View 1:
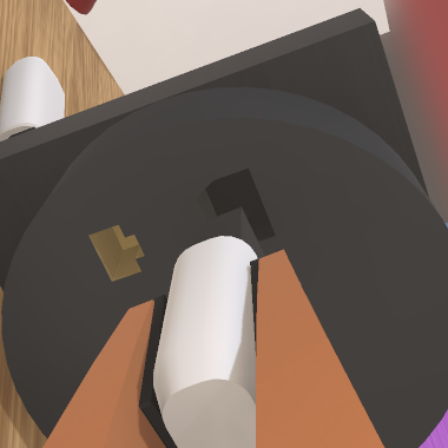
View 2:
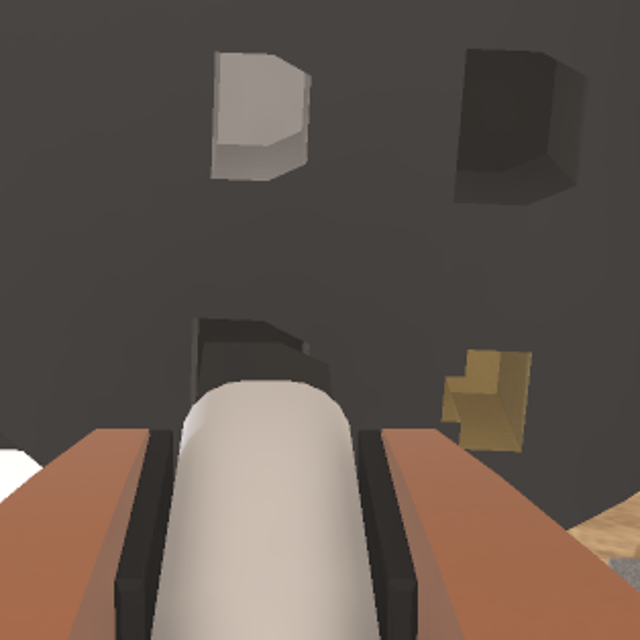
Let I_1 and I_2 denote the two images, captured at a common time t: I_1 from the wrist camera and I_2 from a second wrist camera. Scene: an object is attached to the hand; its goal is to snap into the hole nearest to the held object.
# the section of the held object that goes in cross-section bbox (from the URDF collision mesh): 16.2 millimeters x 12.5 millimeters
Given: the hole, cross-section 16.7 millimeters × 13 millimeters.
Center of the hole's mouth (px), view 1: (233, 212)
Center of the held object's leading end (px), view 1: (228, 251)
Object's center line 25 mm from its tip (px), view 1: (225, 323)
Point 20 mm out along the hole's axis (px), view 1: (232, 257)
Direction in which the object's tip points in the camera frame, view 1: [-0.02, -0.35, 0.94]
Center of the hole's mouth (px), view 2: (248, 390)
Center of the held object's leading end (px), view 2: (266, 415)
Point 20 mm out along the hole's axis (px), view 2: (245, 480)
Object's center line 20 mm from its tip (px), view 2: (266, 520)
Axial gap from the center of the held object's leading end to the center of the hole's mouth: 11.7 mm
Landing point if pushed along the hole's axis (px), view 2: (266, 367)
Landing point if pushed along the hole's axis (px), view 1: (230, 226)
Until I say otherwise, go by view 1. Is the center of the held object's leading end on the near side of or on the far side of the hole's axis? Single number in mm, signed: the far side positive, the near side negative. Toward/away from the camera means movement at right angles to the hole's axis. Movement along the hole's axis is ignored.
3.3
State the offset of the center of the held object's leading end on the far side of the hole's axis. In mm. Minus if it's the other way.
3.3
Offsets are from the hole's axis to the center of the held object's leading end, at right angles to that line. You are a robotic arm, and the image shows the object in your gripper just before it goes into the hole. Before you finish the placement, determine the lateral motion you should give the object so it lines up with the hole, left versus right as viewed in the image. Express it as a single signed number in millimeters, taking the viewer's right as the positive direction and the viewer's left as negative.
+0.7 mm
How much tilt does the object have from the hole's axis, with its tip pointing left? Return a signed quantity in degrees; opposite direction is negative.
0
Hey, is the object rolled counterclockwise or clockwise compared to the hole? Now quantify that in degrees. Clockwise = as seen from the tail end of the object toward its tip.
3° counterclockwise
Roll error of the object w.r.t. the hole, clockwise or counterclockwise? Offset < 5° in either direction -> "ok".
ok
